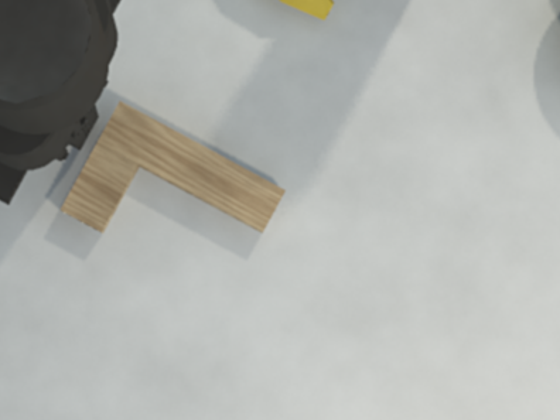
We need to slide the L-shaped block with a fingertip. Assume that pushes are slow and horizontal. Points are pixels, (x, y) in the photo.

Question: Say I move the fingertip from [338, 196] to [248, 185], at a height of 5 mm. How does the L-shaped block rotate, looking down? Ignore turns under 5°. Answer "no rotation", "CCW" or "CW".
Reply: no rotation
